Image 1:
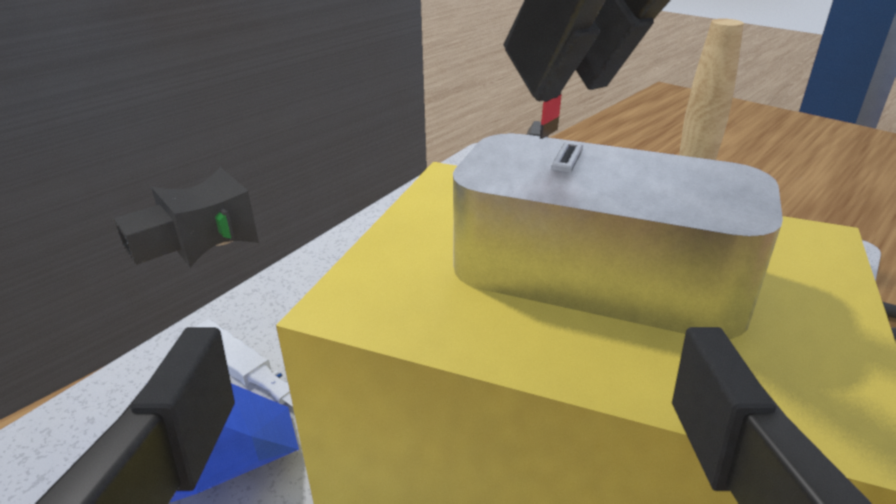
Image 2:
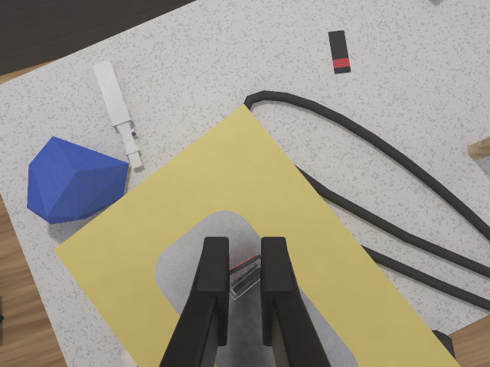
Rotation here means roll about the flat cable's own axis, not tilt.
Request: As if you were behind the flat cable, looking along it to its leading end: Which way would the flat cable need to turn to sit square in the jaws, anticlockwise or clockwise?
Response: clockwise

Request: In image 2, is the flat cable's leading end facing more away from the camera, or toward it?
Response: away
